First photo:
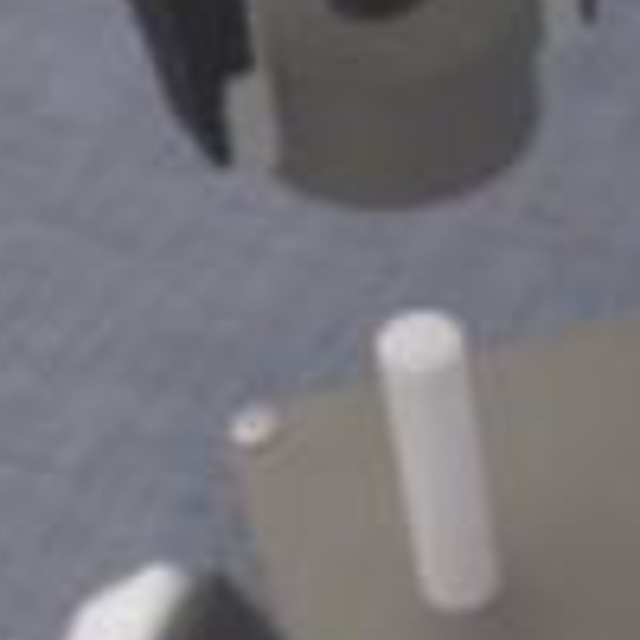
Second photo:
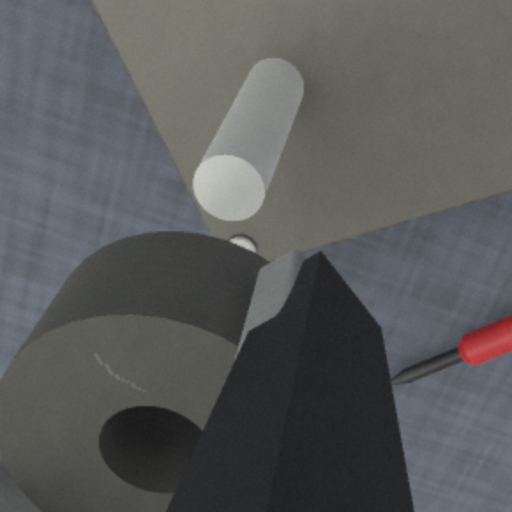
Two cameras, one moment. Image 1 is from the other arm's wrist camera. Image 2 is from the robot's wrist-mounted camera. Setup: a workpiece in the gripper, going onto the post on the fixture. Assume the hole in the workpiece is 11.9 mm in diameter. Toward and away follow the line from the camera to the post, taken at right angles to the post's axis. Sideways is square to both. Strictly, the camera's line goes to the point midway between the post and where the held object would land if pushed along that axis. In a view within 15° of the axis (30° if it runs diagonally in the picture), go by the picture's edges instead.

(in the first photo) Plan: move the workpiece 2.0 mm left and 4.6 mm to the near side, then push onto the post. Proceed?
No. That move goes the wrong way. Move the workpiece 2.0 mm left and 4.6 mm to the far side. Then slide it straight on.
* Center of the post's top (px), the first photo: (419, 342)
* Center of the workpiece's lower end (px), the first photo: (398, 119)
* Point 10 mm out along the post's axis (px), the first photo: (409, 283)
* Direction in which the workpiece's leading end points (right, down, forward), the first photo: [0.01, 0.62, 0.78]
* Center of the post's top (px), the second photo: (228, 188)
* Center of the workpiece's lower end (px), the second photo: (193, 355)
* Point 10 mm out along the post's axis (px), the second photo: (215, 217)
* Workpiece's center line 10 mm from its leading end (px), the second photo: (173, 405)
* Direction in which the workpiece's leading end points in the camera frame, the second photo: [0.02, -0.57, 0.82]
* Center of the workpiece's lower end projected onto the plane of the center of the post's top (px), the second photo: (249, 214)
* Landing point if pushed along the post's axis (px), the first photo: (438, 363)
